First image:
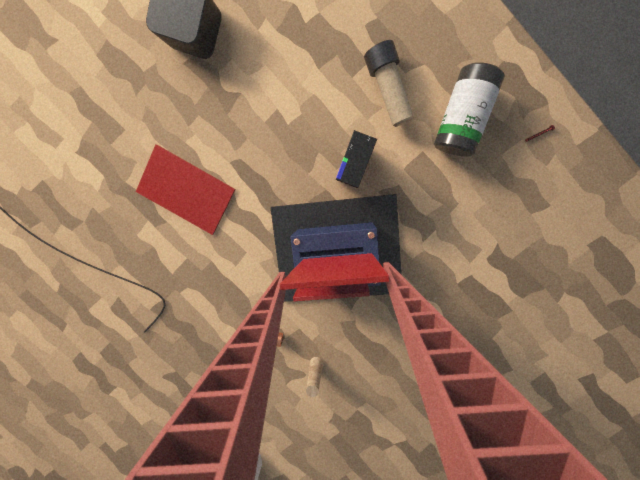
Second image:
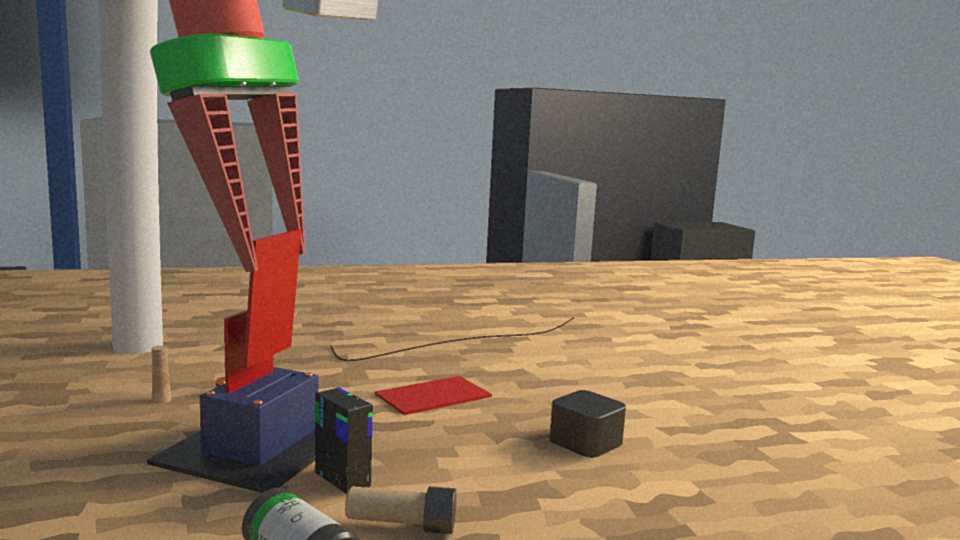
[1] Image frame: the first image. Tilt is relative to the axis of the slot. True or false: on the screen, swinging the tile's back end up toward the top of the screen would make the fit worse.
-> True

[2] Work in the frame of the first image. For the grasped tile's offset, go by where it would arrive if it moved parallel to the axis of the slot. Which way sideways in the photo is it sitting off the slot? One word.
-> right

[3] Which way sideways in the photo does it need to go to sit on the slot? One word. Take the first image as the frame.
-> left
